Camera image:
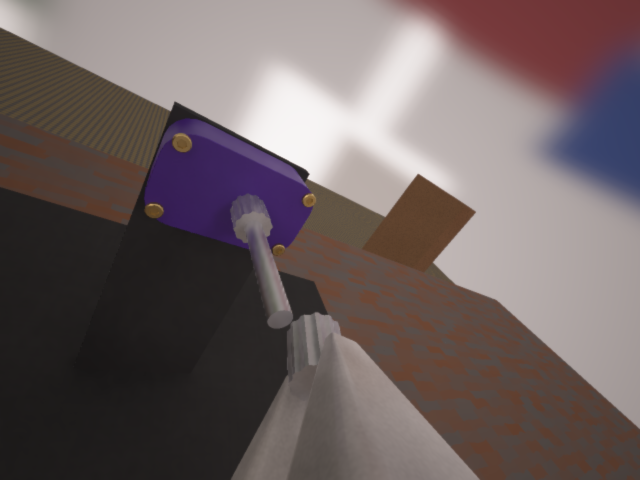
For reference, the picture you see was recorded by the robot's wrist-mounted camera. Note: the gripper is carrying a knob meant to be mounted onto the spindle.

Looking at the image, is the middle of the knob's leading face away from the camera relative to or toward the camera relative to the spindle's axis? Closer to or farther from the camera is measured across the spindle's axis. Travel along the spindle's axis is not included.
Away
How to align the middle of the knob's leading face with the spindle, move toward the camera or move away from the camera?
Toward
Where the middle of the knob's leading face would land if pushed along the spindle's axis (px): [310, 323]
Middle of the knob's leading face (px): [313, 332]
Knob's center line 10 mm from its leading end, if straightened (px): [325, 362]
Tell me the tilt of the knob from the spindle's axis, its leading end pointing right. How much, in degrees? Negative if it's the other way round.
11
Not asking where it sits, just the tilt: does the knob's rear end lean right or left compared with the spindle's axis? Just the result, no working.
Left
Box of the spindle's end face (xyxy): [267, 310, 293, 328]
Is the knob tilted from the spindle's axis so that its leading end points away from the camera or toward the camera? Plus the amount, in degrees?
Away, 8 degrees
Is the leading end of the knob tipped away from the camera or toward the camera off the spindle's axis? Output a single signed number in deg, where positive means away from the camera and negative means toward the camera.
8
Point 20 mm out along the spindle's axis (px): [300, 385]
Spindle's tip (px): [280, 319]
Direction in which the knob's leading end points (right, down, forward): [-0.12, -0.50, 0.86]
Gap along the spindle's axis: 3.2 mm
